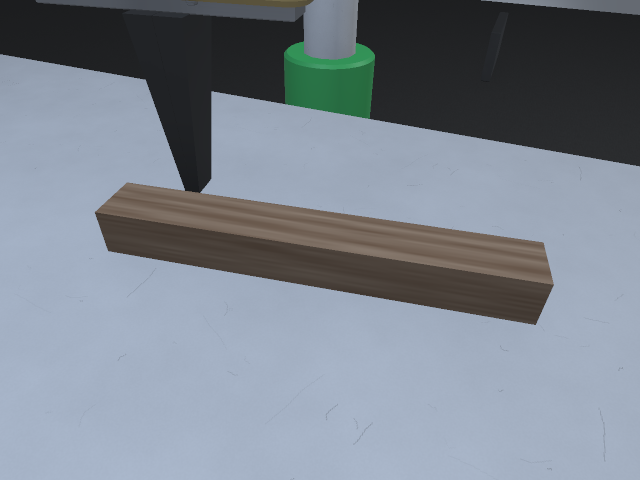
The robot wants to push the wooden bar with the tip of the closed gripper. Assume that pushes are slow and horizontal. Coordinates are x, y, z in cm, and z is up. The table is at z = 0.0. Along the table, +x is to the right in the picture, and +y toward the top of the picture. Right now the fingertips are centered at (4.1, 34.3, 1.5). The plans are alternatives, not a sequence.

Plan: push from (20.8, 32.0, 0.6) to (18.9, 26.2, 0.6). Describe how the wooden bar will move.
It slides, and turns clockwise by about 15° (seen from above).

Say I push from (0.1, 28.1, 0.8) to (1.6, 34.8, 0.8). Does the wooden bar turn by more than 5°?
Yes.

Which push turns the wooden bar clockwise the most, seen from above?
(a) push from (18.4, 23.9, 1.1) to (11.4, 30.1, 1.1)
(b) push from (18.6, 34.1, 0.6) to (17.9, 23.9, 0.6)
(b)

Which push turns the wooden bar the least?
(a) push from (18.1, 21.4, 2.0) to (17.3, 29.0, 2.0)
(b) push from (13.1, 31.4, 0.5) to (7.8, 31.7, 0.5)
(b)

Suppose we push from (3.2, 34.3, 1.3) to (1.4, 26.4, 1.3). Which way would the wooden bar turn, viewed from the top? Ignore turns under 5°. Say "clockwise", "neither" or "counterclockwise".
counterclockwise

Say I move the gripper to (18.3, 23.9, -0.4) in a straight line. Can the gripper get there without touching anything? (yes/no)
no

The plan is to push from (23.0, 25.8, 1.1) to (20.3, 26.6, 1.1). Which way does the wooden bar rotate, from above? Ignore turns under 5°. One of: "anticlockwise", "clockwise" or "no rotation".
no rotation

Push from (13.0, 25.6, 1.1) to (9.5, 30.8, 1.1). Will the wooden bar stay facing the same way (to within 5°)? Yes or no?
Yes
